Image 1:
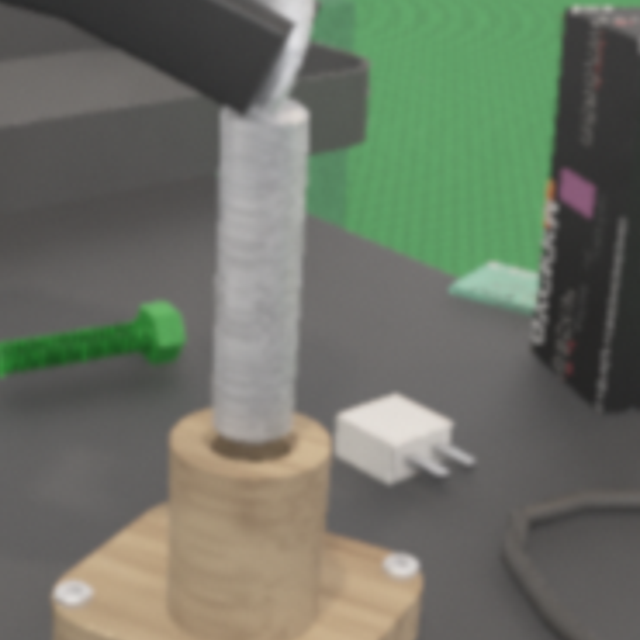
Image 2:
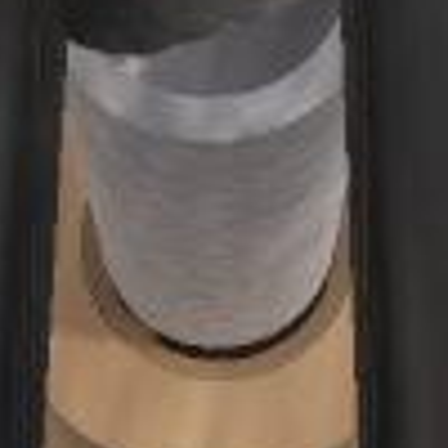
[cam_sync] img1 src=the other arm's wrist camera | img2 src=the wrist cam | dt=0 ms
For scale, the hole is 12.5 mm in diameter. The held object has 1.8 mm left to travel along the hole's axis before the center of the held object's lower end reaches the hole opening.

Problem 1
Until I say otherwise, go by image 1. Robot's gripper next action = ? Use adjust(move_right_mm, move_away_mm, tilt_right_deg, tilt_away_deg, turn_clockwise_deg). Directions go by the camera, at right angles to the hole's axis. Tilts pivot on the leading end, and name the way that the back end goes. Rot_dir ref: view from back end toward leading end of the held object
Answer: adjust(0.0, -0.1, 0, 0, 0)
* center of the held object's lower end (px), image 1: (251, 429)
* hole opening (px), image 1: (251, 440)
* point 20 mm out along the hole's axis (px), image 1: (256, 319)
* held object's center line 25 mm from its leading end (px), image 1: (258, 276)
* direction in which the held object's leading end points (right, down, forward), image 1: [-0.01, 0.94, 0.34]
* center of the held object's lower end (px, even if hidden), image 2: (218, 232)
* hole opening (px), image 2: (219, 239)
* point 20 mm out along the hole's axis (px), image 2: (217, 159)
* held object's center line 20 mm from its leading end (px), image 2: (215, 151)
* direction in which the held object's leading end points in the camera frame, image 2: [0.00, 0.37, 0.93]
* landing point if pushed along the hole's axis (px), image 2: (218, 239)
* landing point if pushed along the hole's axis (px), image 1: (251, 440)
